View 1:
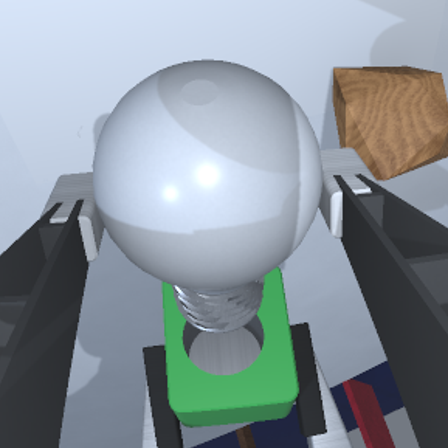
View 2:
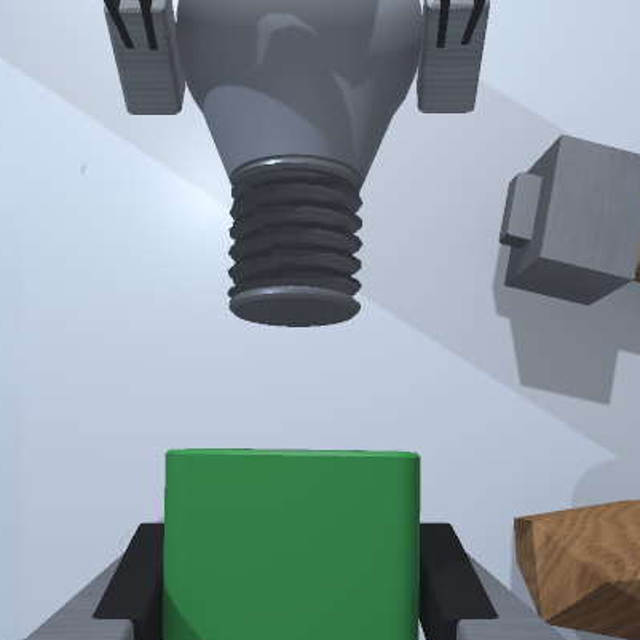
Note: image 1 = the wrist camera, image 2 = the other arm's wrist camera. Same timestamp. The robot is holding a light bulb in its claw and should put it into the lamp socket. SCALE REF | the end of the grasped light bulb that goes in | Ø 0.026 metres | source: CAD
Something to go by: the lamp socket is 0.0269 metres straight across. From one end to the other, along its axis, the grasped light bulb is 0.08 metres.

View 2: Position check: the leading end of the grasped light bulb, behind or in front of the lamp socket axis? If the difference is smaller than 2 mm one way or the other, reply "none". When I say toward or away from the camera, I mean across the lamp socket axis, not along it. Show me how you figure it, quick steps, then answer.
View 2: leading end at (294, 313), lamp socket at (290, 450)
View 1: leading end at (219, 295), lamp socket at (223, 336)
Let g be the gap along the axis, d the offset away from view 2's camera, and s the offset to the right in view 2
s ≈ 0.4 mm
In view 2 it looks 26.2 mm out along the axis: 1.0 g + 0.01 d = 26.2
In view 1 it looks 12.1 mm out along the axis: 0.3 g + 0.95 d + 0.05 s = 12.1
Solving: g = 26.2 mm, d = 4.5 mm
=> behind
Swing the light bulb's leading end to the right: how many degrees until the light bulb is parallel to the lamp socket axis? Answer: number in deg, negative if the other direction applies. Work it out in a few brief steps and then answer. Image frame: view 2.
Leading end at (294, 313)
50 mm back along its center line: (298, 64)
If it were straight, that would be at (297, 53)
The difference has a component of 1.0 px to the right
At about 5.14 px/mm, that's 1.0 / 5.14 = 0.2 mm
Its rear end leans asin(0.2 / 50) = 0° that way
=> 0
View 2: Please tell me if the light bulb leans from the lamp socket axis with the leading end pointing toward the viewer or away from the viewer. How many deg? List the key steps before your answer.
Leading end at (294, 313)
50 mm back along its center line: (298, 64)
If it were straight, that would be at (297, 53)
The difference has a component of 10.2 px away from the viewer
At about 2.23 px/mm, that's 10.2 / 2.23 = 4.6 mm
Its rear end leans asin(4.6 / 50) = 5° that way, so its leading end points toward the viewer
=> toward, 5°
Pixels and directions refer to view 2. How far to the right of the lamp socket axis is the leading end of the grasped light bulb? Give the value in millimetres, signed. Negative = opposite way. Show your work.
Leading end at (294, 313), lamp socket at (290, 450)
Gap along the axis ≈ 26.1 mm
Pushed straight in, it lands at (292, 450)
Its miss has a component of 1.9 px to the right
Scale that way ≈ 5.31 px/mm
Offset = 1.9 / 5.31 = 0.4 mm
=> 0.4
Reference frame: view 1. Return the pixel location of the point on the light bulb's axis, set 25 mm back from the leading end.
(215, 250)
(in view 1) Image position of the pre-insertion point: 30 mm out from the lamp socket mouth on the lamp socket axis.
(220, 304)
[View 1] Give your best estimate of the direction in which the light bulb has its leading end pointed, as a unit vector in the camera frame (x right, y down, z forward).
[0.04, 0.64, 0.77]
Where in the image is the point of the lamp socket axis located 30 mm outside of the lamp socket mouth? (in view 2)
(292, 289)
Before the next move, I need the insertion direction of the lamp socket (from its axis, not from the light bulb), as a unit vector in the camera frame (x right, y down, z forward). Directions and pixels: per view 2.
[-0.01, 1.00, -0.02]
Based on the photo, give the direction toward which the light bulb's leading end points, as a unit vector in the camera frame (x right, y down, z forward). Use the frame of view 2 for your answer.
[-0.02, 0.99, -0.11]
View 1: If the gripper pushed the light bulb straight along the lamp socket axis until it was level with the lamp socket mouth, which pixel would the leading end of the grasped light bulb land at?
(222, 323)
